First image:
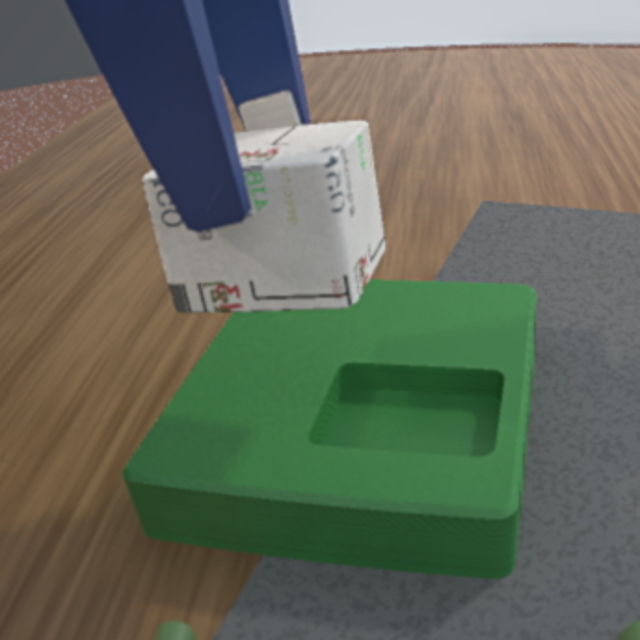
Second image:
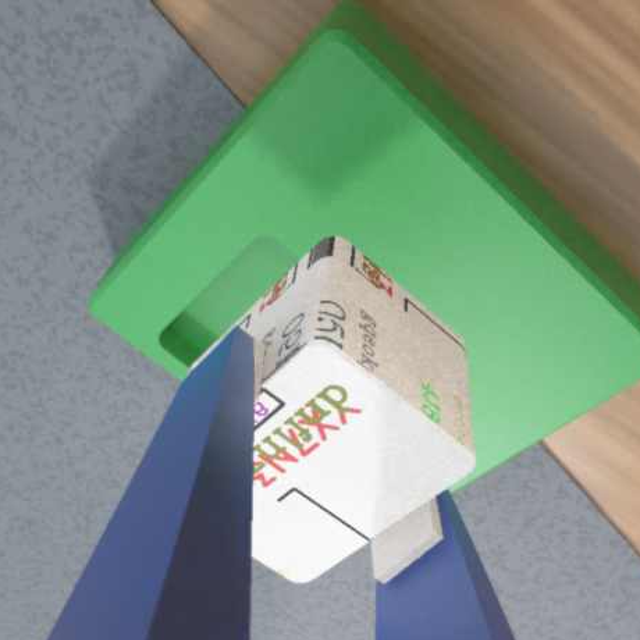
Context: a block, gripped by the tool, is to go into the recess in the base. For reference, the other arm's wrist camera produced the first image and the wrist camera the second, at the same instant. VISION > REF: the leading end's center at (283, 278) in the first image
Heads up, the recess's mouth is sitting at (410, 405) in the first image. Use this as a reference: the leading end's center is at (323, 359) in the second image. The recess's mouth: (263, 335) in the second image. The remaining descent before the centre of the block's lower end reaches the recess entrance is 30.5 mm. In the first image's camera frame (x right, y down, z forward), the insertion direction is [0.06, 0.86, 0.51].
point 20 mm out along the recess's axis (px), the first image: (405, 328)
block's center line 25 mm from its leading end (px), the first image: (261, 166)
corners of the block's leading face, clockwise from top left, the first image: (228, 255), (385, 246), (352, 308), (174, 313)
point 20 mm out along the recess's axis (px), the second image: (242, 394)
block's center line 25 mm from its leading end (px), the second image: (310, 458)
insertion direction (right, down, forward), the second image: [0.16, -0.62, 0.77]
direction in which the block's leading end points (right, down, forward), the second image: [0.08, -0.60, 0.79]
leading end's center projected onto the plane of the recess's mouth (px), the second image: (347, 266)
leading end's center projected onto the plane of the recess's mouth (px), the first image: (301, 395)

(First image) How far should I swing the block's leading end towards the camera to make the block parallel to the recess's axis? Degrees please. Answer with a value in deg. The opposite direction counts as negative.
-3

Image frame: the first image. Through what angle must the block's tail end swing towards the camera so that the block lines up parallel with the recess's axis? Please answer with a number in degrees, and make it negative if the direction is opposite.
3

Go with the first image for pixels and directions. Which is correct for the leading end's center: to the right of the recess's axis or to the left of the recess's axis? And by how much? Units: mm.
left, 24.4 mm

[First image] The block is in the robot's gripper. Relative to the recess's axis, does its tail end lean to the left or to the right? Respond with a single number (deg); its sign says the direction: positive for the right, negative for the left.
-3

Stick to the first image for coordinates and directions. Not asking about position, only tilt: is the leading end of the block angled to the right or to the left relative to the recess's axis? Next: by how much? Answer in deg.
right, 3 degrees

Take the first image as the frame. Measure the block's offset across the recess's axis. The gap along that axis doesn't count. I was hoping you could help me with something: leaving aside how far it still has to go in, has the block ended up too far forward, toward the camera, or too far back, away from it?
back

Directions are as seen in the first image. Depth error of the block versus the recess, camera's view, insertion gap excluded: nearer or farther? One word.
farther
